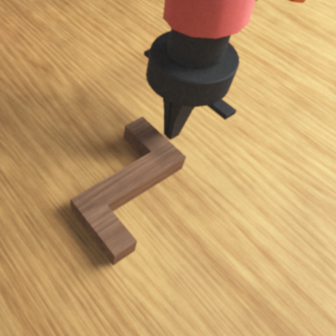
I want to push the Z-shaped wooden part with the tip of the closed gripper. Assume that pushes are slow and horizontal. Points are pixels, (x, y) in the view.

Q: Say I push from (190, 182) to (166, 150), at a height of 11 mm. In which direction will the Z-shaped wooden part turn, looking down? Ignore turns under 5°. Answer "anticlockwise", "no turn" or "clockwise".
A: anticlockwise
